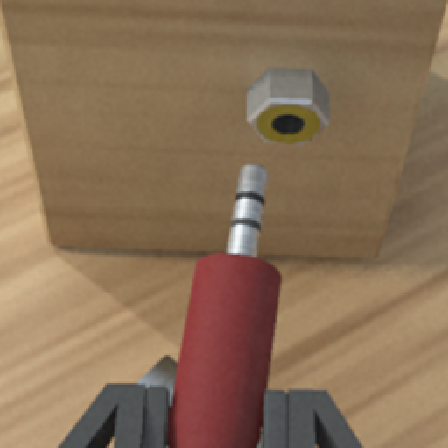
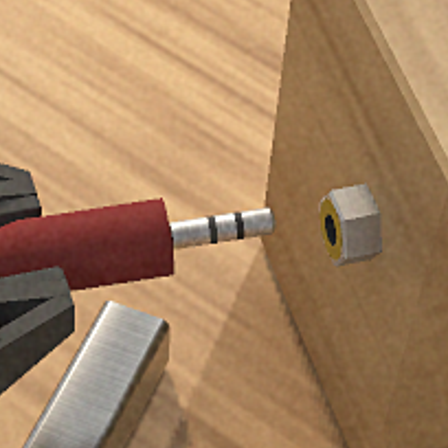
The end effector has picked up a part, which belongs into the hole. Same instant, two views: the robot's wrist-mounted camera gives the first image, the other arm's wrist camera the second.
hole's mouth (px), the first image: (288, 124)
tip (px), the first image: (254, 168)
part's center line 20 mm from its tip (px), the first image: (230, 322)
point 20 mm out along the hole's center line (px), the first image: (287, 266)
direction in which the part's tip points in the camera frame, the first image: [0.12, -0.86, 0.50]
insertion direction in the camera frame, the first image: [0.01, -0.83, 0.55]
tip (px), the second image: (273, 220)
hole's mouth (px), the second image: (331, 229)
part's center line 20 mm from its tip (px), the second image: (121, 244)
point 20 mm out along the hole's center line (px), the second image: (182, 260)
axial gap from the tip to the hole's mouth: 6.5 mm
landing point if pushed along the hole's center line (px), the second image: (320, 210)
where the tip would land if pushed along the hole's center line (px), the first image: (255, 125)
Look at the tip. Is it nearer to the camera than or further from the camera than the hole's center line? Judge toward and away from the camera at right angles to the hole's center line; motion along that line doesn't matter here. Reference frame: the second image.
further
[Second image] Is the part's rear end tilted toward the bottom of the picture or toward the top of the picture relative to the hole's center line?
up
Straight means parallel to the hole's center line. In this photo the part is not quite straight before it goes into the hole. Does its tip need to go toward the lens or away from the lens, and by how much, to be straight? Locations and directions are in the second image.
Away from the lens, 7°
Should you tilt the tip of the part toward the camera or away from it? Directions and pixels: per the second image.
away
